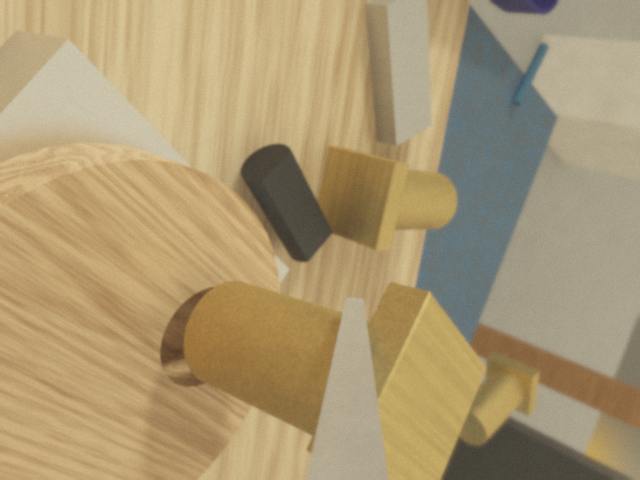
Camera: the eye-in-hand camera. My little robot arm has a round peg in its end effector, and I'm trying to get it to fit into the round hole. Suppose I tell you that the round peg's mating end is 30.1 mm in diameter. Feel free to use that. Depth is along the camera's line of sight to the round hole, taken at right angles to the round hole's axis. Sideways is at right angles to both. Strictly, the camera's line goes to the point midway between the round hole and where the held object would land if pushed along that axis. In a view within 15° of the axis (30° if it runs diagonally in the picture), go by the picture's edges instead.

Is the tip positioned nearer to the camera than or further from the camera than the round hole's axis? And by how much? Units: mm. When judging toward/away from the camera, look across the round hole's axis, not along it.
Nearer, 4.7 mm
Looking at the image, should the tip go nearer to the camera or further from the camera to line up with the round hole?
Further
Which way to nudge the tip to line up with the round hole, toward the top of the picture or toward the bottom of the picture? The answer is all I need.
Down
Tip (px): (227, 332)
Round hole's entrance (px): (206, 337)
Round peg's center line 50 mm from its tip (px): (366, 387)
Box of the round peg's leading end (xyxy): [183, 281, 265, 384]
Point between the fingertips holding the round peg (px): (351, 369)
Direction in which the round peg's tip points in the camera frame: [-0.75, -0.15, 0.65]
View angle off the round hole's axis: 45 degrees
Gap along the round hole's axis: 10.7 mm
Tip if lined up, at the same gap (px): (228, 351)
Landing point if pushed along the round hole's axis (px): (204, 318)
